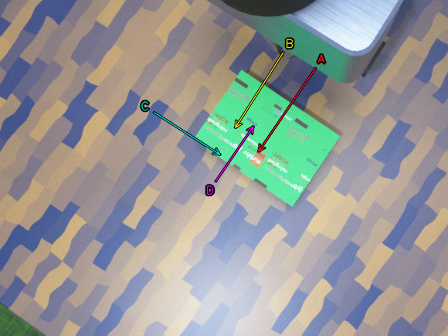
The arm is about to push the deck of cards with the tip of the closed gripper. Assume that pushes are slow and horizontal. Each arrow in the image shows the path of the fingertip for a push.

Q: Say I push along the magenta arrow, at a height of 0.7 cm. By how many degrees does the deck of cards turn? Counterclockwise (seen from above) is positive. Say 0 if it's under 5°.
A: -17
